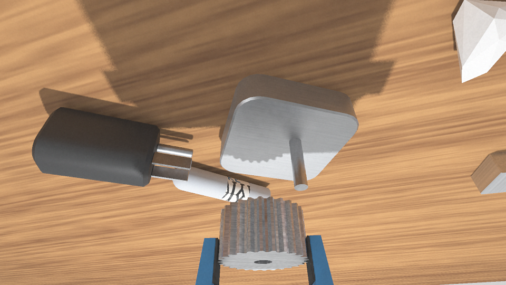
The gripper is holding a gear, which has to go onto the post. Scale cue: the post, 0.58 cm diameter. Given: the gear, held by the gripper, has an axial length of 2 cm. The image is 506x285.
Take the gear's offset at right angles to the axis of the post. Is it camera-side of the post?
No.

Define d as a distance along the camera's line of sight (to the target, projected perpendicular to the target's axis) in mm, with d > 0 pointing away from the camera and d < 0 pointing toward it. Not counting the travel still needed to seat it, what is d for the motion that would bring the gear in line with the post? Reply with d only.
-6

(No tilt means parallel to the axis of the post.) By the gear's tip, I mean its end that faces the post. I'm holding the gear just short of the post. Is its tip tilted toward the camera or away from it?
Toward the camera.

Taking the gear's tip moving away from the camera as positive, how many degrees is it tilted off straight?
-2°

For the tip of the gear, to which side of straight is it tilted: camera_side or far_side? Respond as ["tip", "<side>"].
["tip", "camera_side"]

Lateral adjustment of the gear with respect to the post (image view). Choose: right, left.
Right

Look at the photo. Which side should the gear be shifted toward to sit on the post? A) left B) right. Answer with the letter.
B

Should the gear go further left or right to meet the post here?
right
